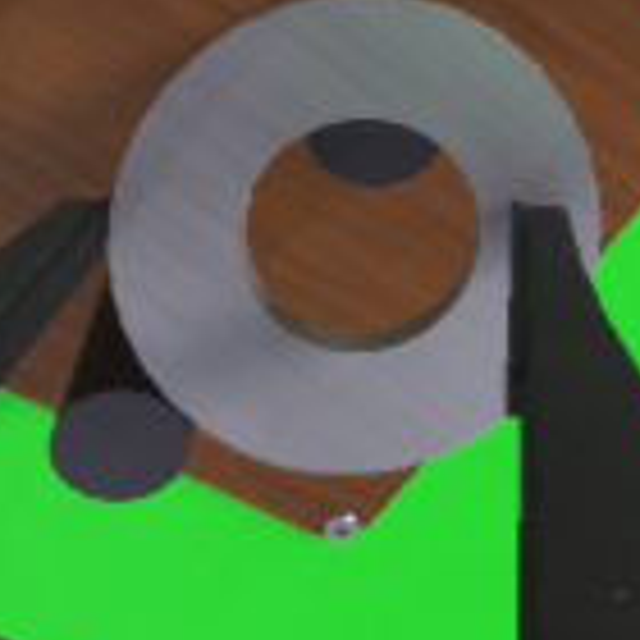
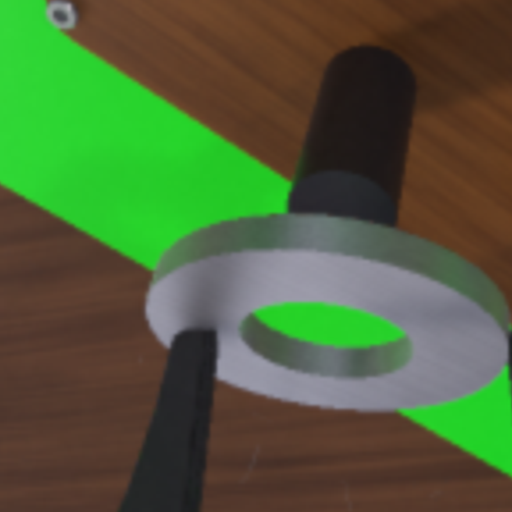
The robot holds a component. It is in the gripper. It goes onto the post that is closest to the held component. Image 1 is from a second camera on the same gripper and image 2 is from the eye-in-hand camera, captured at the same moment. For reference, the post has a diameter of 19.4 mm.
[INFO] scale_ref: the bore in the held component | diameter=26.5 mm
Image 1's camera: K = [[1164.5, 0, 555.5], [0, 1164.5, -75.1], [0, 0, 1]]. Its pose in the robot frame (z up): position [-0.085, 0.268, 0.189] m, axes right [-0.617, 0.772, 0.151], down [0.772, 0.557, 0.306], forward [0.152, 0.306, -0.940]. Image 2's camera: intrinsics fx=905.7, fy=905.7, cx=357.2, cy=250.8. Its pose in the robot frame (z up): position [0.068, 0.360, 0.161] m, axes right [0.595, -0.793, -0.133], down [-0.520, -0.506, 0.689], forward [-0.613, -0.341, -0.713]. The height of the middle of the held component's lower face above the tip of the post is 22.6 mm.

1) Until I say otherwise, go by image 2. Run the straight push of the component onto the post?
No. Swing the component's back end 3° left and 15° to the near side, pivoting on its leading end. Then slide it straight on.
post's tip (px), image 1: (377, 123)
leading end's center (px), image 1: (362, 221)
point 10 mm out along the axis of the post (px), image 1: (377, 160)
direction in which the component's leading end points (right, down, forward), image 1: [-0.14, -0.04, 0.99]
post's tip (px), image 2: (341, 215)
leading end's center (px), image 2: (331, 309)
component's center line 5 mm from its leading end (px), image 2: (326, 339)
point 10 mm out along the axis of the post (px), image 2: (332, 255)
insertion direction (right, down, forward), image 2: [0.13, -0.69, 0.71]
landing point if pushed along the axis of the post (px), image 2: (351, 212)
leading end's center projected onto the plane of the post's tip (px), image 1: (363, 129)
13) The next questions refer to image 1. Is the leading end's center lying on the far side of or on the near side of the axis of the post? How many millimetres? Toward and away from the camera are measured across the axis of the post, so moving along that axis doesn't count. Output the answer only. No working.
1 mm to the far side
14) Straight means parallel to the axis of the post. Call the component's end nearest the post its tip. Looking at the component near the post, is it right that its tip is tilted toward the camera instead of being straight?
No
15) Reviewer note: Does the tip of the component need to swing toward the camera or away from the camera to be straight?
The tip needs to swing 15° toward the camera.
